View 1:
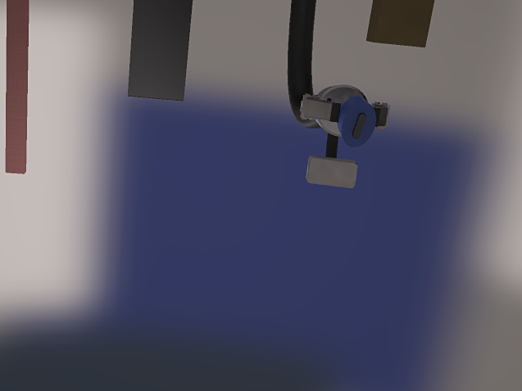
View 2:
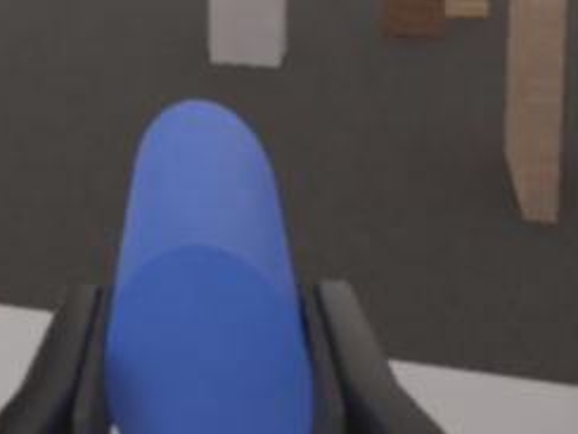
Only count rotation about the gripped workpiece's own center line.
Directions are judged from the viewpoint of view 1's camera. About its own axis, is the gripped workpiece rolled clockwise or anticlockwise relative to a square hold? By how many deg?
9 deg clockwise

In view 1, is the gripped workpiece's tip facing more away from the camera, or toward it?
toward

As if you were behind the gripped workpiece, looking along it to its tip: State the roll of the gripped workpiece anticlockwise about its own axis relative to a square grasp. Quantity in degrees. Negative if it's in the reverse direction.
9

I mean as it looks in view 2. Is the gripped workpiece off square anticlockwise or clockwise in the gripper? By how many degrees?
9 deg anticlockwise

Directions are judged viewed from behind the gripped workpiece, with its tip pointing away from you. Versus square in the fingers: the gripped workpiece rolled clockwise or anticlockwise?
anticlockwise
